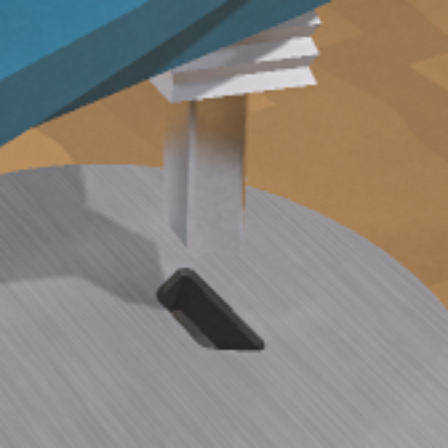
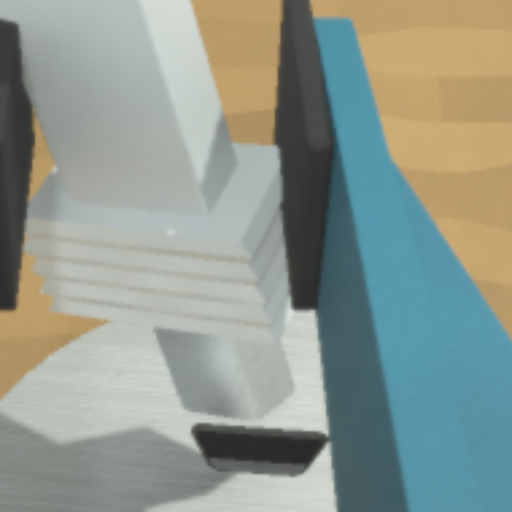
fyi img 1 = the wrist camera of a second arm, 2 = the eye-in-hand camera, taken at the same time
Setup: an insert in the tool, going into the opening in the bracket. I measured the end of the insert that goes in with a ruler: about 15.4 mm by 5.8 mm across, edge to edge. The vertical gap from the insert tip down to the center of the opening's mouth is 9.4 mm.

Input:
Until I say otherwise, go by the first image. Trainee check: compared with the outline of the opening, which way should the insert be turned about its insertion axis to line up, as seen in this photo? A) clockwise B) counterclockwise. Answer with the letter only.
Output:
B
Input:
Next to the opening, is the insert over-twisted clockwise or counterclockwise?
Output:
clockwise
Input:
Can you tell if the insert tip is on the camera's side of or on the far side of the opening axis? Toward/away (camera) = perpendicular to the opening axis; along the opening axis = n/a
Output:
Far side
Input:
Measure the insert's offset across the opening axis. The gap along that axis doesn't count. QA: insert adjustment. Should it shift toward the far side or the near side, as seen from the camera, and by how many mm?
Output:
Near side, 3.0 mm
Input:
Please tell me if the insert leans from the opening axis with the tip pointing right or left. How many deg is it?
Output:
10 deg right
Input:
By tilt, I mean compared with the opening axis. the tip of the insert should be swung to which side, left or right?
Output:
left
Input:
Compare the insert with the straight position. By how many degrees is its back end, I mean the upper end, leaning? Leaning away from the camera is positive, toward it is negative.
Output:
+11°
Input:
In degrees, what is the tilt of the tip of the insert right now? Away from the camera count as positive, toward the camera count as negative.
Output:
-11°
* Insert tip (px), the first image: (198, 231)
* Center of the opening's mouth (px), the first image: (203, 313)
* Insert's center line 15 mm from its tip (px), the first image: (201, 105)
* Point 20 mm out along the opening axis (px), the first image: (235, 172)
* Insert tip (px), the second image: (228, 398)
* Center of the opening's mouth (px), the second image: (258, 450)
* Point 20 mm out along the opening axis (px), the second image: (267, 341)
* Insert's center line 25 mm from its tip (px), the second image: (175, 247)
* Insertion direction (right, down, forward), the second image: [0.00, 0.86, 0.51]
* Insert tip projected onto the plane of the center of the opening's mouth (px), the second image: (225, 447)
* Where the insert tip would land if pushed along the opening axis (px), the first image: (185, 294)
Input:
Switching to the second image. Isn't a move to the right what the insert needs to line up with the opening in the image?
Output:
Yes
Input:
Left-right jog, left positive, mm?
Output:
-3.9 mm
